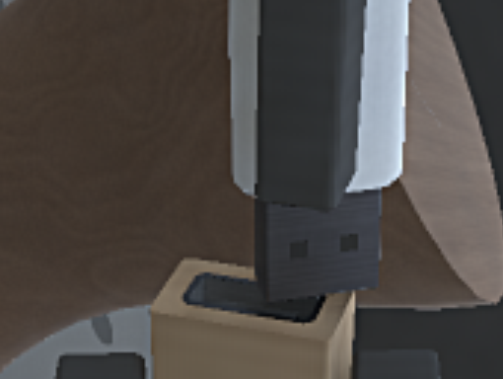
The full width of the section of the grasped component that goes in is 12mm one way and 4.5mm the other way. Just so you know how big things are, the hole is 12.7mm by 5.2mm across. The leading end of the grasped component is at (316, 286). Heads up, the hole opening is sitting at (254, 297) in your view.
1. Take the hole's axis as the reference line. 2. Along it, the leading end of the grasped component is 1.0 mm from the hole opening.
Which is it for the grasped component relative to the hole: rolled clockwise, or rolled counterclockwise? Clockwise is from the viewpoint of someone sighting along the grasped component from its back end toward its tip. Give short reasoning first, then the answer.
Across its tip, its midline runs from (260, 294) to (372, 278)
Matched to the hole, that would run from (260, 279) to (374, 294)
So it's rolled about 32° counterclockwise
=> Counterclockwise

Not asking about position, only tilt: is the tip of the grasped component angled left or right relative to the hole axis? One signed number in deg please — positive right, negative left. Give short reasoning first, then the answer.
Tip at (316, 286)
10 mm back along its center line: (317, 197)
If it were straight, that would be at (320, 198)
The difference has a component of 2.5 px left
At about 10.12 px/mm, that's 2.5 / 10.12 = 0.2 mm
Its back end leans asin(0.2 / 10) = 1° that way, so its tip points right
=> 1

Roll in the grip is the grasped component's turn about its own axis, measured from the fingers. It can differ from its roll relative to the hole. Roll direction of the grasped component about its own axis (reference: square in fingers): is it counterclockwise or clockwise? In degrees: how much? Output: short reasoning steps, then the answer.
Across its tip, its midline runs from (260, 294) to (372, 278)
Square in the fingers, that would run from (260, 279) to (374, 294)
So it's rolled about 32° counterclockwise
=> Counterclockwise, 32 degrees

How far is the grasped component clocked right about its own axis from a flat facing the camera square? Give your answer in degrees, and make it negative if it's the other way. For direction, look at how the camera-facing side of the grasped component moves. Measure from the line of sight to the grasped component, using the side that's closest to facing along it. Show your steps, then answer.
Across its tip, its midline runs from (260, 294) to (372, 278)
Square to the camera, that would run from (258, 286) to (375, 287)
So it's rolled about 18° right
=> 18

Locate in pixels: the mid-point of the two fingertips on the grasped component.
(333, 140)

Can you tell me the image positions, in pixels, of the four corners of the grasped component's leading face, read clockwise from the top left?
(254, 284), (365, 269), (379, 288), (266, 304)

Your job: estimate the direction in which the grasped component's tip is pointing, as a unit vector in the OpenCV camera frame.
[-0.01, 0.84, 0.55]

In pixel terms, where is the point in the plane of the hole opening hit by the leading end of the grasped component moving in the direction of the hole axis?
(316, 294)

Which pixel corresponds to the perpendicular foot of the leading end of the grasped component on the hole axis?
(254, 289)
